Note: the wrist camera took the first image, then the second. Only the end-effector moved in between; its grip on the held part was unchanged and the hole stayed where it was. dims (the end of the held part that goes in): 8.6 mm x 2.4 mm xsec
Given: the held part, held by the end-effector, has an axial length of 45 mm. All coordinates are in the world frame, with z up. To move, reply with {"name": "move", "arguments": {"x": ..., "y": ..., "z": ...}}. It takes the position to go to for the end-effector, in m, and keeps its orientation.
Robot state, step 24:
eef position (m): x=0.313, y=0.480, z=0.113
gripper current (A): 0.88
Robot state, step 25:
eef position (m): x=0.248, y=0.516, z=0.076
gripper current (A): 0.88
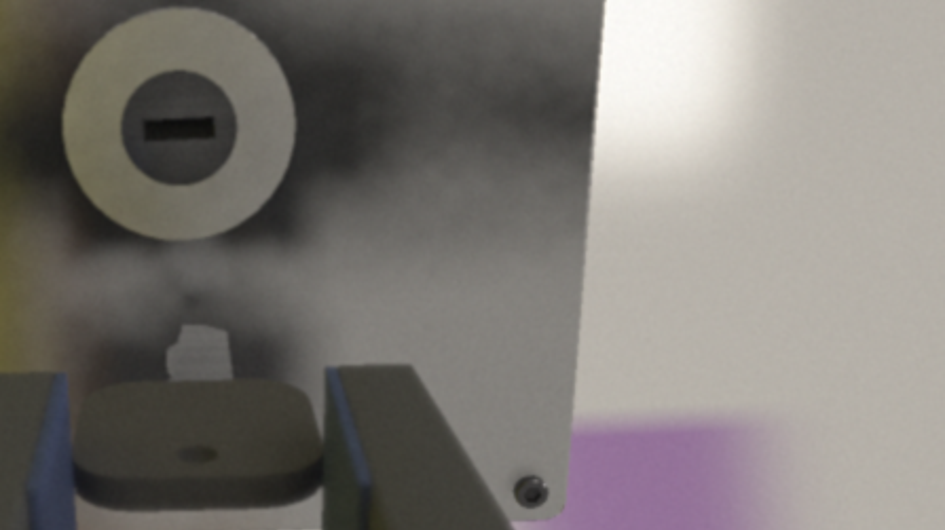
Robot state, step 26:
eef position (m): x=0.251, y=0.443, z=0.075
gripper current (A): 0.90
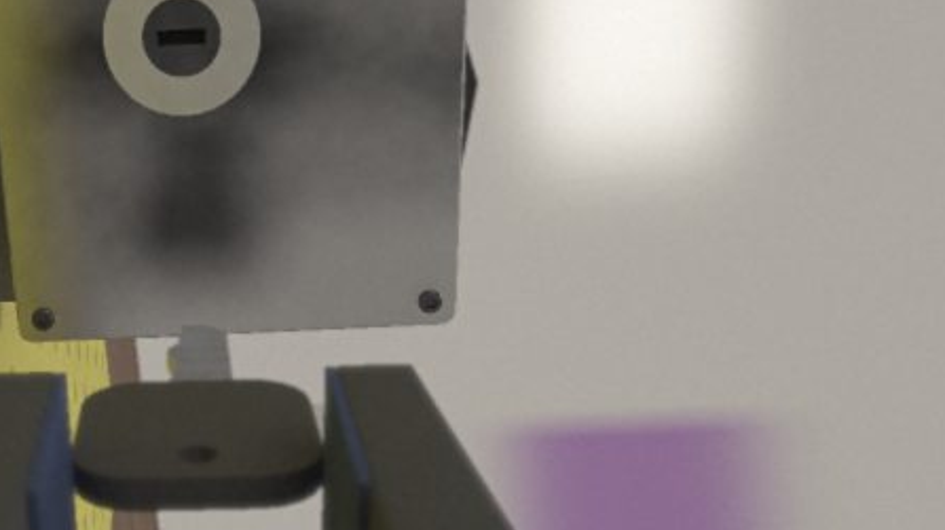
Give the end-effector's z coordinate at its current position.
0.075
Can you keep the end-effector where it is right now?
{"name": "move", "arguments": {"x": 0.251, "y": 0.443, "z": 0.075}}
